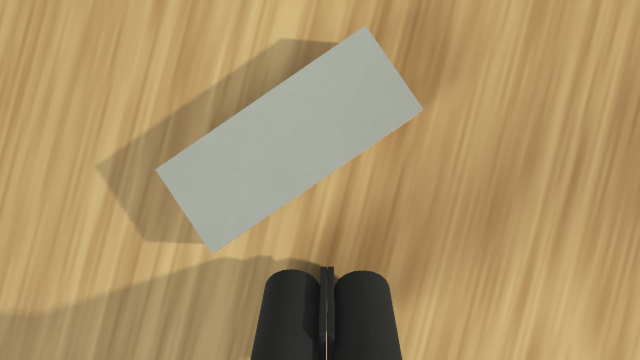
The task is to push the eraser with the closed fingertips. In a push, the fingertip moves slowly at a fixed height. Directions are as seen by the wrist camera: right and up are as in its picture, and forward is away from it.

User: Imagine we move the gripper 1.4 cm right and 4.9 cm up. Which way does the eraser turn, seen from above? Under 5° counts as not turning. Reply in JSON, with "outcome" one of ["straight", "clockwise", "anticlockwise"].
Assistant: {"outcome": "anticlockwise"}
